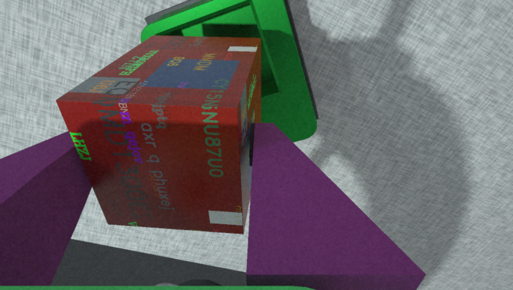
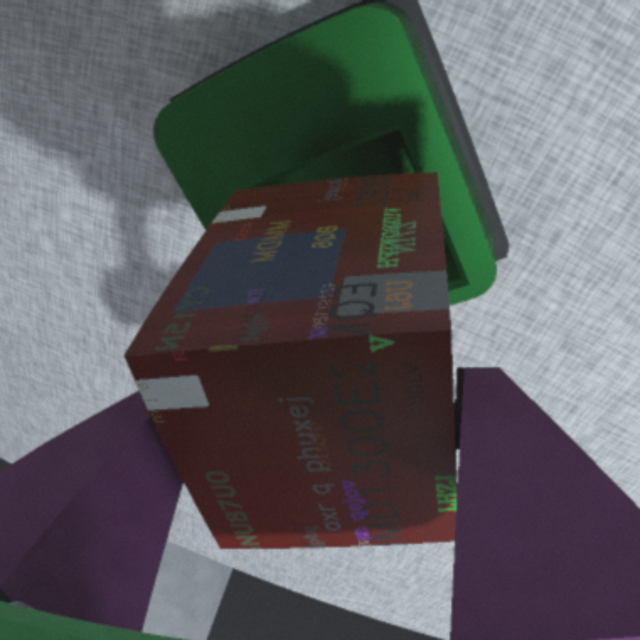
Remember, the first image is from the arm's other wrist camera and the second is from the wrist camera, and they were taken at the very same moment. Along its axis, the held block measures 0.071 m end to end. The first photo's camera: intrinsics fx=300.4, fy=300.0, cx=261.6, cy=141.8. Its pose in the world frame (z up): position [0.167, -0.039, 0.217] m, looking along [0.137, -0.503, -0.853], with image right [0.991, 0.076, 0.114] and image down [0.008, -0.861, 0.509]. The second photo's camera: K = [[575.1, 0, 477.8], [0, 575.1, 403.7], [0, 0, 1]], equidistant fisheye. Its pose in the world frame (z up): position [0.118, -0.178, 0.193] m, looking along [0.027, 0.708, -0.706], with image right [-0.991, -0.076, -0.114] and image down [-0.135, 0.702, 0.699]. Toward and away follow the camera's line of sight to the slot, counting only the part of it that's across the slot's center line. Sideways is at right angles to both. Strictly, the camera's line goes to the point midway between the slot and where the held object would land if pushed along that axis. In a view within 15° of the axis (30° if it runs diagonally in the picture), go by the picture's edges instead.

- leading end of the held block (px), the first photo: (211, 87)
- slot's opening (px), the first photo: (222, 66)
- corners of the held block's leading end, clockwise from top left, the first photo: (152, 35), (261, 37), (261, 132), (171, 128)
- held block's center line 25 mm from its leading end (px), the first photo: (198, 110)
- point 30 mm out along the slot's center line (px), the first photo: (214, 86)
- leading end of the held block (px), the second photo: (345, 268)
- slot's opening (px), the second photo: (352, 238)
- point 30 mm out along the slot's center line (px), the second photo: (334, 286)
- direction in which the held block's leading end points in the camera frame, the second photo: [-0.09, -0.66, 0.74]
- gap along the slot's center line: 25.1 mm
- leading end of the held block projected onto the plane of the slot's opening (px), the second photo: (359, 230)
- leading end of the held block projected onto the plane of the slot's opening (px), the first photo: (218, 70)
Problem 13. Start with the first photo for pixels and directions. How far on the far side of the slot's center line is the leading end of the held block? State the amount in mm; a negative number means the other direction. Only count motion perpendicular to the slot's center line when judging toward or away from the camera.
3.5
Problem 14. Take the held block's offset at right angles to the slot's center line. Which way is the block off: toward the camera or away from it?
Away from the camera, 3.5 mm.
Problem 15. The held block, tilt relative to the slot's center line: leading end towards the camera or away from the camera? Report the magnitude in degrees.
2 degrees towards
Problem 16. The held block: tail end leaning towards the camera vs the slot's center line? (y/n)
no
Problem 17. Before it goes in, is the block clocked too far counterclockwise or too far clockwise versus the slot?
clockwise
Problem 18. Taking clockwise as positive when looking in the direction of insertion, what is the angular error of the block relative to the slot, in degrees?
19°
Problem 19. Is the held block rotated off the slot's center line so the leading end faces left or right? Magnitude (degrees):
3 degrees right
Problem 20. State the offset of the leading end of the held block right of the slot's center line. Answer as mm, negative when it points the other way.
-1.1
